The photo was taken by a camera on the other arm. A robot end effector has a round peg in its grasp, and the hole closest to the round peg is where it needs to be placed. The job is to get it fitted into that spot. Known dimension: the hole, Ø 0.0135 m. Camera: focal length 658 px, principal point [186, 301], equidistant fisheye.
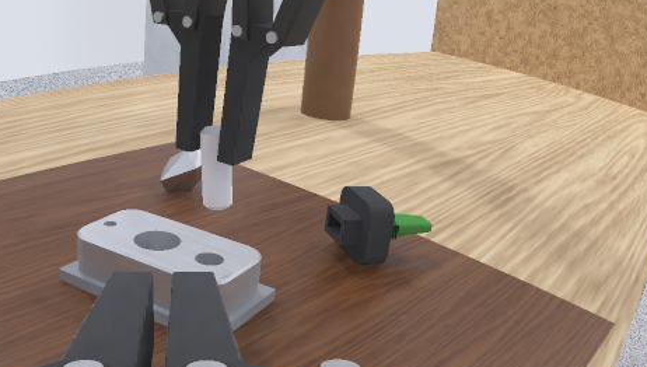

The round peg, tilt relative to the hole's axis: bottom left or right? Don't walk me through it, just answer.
Right

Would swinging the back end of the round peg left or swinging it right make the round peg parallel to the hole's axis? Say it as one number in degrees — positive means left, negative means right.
-6

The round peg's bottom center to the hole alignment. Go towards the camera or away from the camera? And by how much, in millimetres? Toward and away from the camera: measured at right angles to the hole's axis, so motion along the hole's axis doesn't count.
Away, 1.0 mm

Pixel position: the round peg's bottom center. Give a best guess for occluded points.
[217, 207]

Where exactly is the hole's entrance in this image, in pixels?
[209, 259]

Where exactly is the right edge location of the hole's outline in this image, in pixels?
[224, 260]

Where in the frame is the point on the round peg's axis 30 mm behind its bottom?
[215, 140]

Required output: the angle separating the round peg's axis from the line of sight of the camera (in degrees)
73 deg

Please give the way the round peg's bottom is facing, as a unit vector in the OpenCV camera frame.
[0.05, 0.90, 0.43]

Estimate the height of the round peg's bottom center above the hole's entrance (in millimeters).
26.0 mm

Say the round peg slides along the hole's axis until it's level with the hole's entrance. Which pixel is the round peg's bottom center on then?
[213, 260]

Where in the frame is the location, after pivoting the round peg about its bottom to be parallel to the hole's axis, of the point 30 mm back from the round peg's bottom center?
[223, 141]

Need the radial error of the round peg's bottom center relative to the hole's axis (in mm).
2.3 mm
